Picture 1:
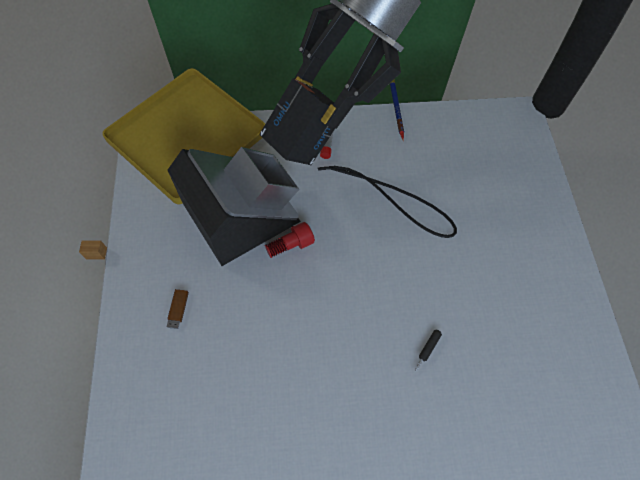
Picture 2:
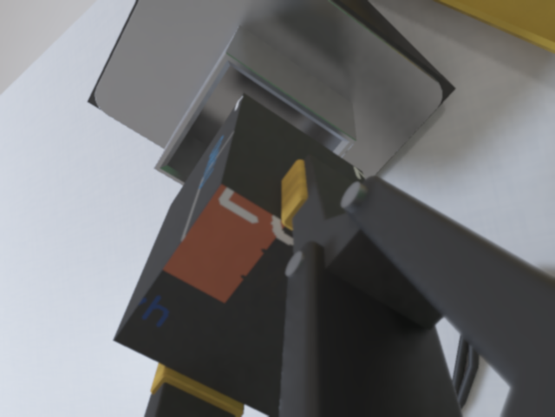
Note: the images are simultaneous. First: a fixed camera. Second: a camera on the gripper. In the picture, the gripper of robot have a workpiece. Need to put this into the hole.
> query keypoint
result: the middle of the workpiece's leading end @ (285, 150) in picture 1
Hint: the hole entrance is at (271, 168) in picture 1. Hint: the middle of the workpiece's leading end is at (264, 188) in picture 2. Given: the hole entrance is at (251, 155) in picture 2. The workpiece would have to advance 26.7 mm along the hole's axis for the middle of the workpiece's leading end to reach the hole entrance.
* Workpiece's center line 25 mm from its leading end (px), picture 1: (296, 133)
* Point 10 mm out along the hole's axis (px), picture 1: (276, 162)
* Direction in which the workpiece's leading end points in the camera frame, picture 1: [-0.54, 0.76, 0.36]
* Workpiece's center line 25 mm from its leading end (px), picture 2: (262, 219)
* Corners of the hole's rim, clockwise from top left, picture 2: (229, 67), (342, 142), (269, 228), (165, 167)
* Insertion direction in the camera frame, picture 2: [0.08, -0.56, 0.83]
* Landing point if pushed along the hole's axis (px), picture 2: (271, 154)
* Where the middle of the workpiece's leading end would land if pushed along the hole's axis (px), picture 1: (272, 166)
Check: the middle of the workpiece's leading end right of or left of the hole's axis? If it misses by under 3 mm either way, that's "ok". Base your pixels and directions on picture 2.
Right
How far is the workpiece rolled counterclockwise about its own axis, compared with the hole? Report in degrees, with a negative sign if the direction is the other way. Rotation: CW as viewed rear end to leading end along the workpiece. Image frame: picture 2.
0.0
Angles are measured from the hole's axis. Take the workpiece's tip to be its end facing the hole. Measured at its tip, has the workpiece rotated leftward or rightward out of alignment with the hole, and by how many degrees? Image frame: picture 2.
Leftward, 2.6°
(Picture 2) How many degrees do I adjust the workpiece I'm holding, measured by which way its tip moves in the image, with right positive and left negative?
2.6°
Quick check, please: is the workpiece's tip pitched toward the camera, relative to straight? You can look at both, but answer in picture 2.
No
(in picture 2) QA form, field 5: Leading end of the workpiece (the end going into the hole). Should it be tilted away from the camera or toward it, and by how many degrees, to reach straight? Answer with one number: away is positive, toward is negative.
-8.0°
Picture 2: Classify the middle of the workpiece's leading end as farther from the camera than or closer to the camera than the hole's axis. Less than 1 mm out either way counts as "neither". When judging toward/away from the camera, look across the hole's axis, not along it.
Closer
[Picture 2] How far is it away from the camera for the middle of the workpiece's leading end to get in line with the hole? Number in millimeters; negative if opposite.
2.5
